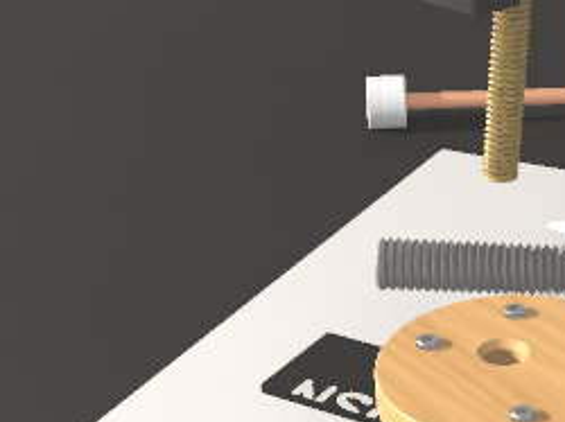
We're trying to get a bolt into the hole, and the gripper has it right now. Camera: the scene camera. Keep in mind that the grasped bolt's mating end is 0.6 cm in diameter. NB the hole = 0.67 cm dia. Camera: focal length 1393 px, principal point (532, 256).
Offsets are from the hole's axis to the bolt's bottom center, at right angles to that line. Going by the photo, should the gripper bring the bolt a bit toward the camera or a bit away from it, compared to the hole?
A bit away from the camera, 5.1 mm.
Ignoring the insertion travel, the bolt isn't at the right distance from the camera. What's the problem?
It's too close to the camera.
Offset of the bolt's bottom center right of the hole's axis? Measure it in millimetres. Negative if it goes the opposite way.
-0.2
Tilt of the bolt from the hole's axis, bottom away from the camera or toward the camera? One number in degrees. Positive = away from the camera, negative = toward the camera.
-2
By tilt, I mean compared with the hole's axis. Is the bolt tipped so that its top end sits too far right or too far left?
right
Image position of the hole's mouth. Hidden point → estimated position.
(503, 351)
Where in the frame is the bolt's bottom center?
(499, 176)
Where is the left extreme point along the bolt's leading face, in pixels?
(481, 175)
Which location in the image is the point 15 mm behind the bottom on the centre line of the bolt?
(506, 87)
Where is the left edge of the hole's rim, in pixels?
(484, 351)
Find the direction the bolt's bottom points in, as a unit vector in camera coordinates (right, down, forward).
[-0.08, 0.90, 0.43]
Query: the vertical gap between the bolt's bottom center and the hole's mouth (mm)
35.9 mm
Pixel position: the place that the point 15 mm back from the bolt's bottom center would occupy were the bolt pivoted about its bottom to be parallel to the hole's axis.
(498, 88)
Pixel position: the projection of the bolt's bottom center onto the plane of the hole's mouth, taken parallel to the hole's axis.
(502, 366)
